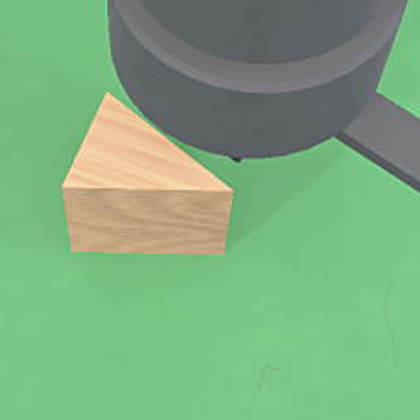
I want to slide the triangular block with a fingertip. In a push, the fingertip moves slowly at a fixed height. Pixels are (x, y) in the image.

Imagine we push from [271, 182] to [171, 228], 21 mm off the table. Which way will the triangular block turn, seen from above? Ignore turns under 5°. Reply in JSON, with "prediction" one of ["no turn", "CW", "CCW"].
{"prediction": "CW"}
